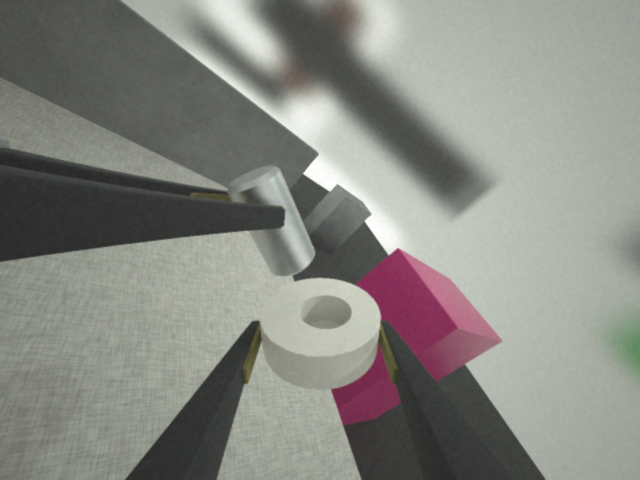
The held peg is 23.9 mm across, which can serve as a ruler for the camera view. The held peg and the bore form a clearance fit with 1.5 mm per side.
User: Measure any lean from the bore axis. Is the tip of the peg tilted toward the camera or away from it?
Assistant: away
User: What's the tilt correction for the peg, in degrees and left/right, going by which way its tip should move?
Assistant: 20° left
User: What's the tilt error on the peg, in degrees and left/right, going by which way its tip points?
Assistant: 20° right
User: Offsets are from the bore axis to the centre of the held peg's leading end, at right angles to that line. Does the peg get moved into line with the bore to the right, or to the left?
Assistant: right
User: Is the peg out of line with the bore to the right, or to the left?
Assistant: left
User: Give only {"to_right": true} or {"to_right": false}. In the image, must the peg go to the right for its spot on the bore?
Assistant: {"to_right": true}
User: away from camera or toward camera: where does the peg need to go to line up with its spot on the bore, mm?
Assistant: toward camera, 7.2 mm
